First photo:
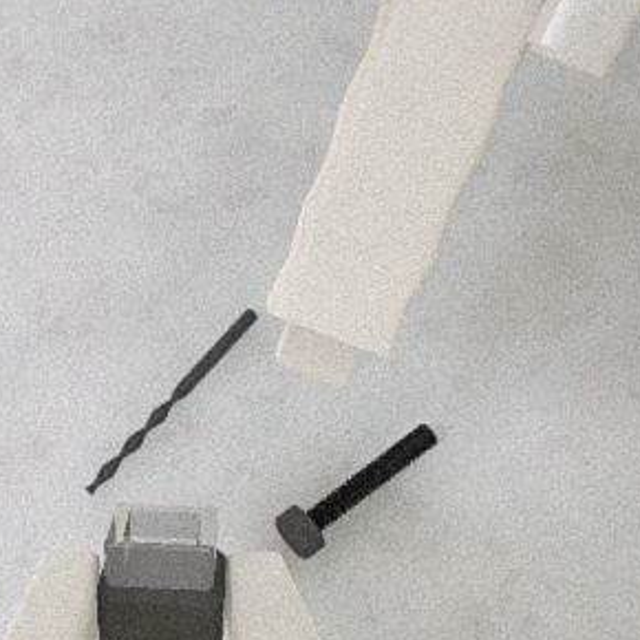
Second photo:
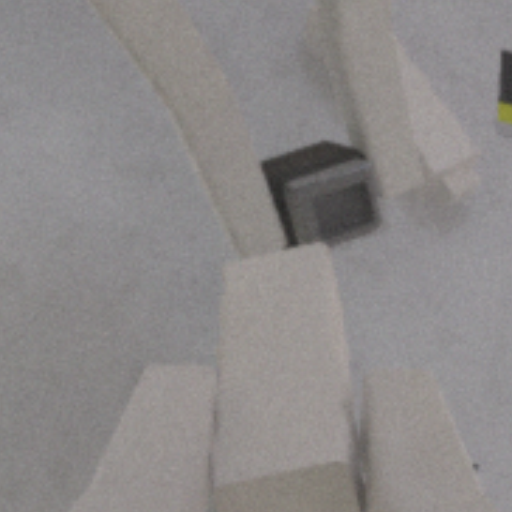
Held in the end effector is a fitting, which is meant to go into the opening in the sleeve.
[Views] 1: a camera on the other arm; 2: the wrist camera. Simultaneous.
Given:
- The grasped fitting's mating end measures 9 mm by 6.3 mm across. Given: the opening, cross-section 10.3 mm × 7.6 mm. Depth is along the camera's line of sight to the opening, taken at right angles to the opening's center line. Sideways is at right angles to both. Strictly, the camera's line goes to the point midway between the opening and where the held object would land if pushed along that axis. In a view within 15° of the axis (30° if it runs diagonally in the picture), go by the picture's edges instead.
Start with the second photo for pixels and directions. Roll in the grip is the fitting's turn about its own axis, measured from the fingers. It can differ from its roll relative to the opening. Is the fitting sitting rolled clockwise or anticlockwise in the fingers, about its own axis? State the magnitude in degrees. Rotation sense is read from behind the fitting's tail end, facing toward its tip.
anticlockwise, 14°
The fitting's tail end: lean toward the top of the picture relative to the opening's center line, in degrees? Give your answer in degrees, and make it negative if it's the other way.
-19
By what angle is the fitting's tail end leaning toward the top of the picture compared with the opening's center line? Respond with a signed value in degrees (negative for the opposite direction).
-19
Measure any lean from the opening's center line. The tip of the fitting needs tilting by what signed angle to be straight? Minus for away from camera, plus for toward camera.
+7°
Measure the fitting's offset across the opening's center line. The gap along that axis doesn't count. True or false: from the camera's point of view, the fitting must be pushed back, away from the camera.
True
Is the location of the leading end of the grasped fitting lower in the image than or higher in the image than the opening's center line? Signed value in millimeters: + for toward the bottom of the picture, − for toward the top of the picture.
13.8
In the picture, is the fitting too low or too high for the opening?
It's too low in the picture.
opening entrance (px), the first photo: (162, 524)
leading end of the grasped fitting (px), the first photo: (308, 371)
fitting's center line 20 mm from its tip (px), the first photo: (374, 212)
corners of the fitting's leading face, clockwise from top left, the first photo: (276, 355), (337, 378), (341, 388), (277, 364)
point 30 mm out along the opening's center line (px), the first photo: (160, 313)
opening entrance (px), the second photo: (343, 210)
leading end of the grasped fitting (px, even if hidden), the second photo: (282, 276)
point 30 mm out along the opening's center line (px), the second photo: (412, 240)
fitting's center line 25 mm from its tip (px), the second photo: (285, 357)
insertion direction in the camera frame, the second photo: [-0.33, -0.29, 0.90]
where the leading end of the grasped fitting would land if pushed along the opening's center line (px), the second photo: (243, 249)
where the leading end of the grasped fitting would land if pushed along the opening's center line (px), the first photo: (295, 527)
